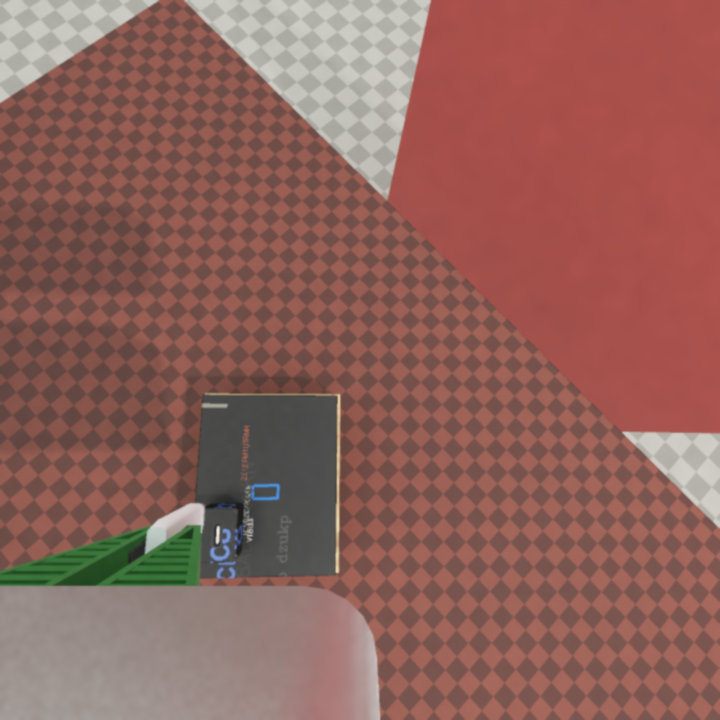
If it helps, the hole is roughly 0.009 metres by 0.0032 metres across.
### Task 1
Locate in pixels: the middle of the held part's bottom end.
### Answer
(201,515)

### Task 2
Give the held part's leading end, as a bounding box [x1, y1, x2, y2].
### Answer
[197, 503, 205, 527]

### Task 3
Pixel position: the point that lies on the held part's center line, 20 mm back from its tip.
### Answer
(178,530)

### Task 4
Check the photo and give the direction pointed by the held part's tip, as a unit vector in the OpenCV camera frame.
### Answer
[-0.06, 0.17, 0.98]

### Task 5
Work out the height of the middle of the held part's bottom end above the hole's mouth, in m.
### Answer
0.025

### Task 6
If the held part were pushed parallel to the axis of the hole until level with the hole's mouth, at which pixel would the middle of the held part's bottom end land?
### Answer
(222,502)

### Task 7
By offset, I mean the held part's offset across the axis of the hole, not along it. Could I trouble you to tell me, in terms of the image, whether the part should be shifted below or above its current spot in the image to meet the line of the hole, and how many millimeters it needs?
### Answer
Below, 13 mm

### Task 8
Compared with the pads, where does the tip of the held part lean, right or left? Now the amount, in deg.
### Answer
3.4° left
